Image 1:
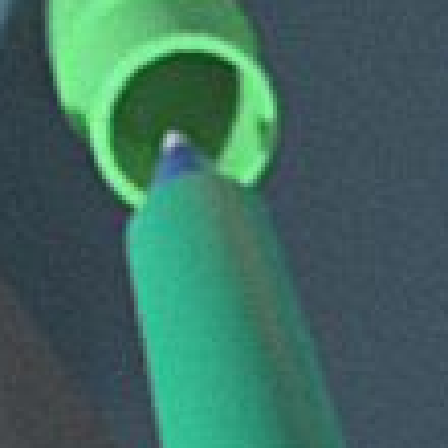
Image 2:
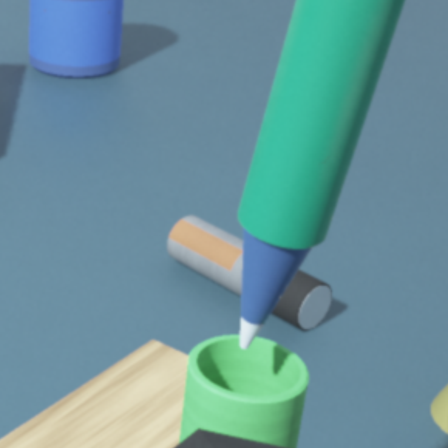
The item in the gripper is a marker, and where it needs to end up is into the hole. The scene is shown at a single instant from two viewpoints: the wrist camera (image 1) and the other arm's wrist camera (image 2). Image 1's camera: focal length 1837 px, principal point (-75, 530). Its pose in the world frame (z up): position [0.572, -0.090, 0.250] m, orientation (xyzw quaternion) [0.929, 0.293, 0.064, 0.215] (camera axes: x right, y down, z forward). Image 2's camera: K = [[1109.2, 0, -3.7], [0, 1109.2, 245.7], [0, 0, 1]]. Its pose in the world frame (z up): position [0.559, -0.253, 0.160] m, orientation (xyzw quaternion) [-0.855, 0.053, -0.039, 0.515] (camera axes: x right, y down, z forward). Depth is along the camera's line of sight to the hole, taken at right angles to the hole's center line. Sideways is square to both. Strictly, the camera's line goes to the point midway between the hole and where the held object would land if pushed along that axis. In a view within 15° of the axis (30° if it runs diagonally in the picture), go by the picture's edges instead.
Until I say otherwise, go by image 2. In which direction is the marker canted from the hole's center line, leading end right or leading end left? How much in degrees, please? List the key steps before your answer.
Leading end at (244, 346)
50 mm back along its center line: (334, 52)
If it were straight, that would be at (287, 34)
The difference has a component of 48.2 px right
At about 7.78 px/mm, that's 48.2 / 7.78 = 6.2 mm
Its tail end leans asin(6.2 / 50) = 7° that way, so its leading end points left
So: 7 degrees left

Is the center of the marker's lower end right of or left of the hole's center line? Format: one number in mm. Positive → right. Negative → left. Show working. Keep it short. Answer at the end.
Leading end at (244, 346), hole at (248, 366)
Gap along the axis ≈ 4.4 mm
Pushed straight in, it lands at (241, 369)
Its miss has a component of 6.1 px left
Scale that way ≈ 6.5 px/mm
Offset = 6.1 / 6.5 = 0.9 mm
So: -0.9

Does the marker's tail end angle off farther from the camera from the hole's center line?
no
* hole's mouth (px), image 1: (185, 127)
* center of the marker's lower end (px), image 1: (174, 137)
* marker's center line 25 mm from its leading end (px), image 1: (201, 246)
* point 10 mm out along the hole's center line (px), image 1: (197, 152)
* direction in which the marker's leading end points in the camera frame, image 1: [0.01, -0.57, 0.82]
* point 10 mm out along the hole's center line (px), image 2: (255, 312)
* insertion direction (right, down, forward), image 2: [-0.01, 0.88, 0.47]
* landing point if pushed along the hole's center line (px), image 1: (169, 127)

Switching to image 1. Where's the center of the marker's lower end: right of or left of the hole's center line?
left

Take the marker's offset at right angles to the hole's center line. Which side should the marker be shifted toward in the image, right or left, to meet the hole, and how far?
Right, 1.5 mm
